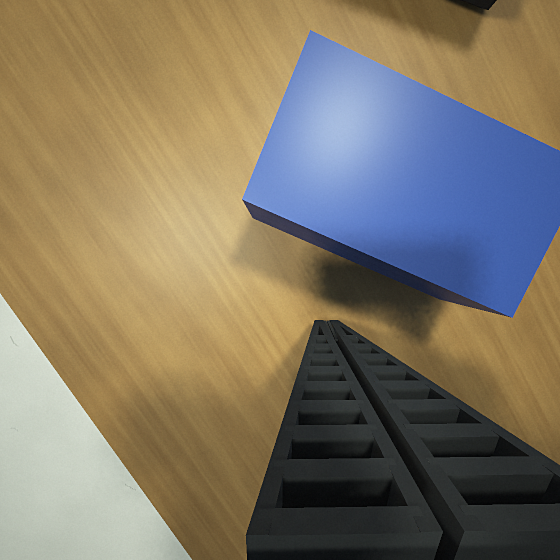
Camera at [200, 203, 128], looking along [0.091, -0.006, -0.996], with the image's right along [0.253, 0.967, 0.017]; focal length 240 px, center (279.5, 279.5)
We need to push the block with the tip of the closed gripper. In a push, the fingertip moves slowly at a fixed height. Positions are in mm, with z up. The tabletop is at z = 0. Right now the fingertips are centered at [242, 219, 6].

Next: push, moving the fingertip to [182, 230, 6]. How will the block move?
It slides, and turns clockwise by about 20° (seen from above).

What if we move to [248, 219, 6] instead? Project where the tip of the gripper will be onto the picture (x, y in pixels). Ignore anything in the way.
[328, 339]

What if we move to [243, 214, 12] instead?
[318, 337]

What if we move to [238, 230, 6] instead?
[343, 317]

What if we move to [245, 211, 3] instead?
[311, 336]

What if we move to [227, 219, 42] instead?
[336, 319]
